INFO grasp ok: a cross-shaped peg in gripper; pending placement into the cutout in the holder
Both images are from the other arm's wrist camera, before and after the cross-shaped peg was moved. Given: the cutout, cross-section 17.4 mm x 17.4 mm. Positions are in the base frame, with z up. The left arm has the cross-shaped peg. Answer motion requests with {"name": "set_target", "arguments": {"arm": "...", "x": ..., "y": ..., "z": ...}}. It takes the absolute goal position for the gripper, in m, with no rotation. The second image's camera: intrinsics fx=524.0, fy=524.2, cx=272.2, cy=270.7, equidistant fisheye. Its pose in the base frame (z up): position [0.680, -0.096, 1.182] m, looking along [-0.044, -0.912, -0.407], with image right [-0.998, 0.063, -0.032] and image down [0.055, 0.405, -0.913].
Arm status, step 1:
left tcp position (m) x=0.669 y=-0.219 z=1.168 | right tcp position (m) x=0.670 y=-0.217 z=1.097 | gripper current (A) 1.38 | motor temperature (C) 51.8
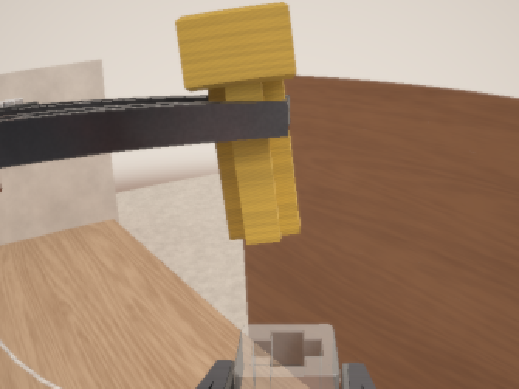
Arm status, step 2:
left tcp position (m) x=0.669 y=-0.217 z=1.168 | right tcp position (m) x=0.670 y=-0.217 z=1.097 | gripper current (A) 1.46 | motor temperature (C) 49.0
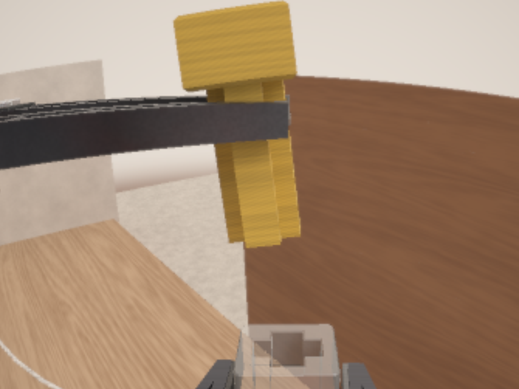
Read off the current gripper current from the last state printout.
1.46 A
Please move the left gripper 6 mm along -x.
{"name": "set_target", "arguments": {"arm": "left", "x": 0.663, "y": -0.217, "z": 1.168}}
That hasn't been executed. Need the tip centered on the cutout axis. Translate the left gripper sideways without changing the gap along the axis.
{"name": "set_target", "arguments": {"arm": "left", "x": 0.665, "y": -0.210, "z": 1.168}}
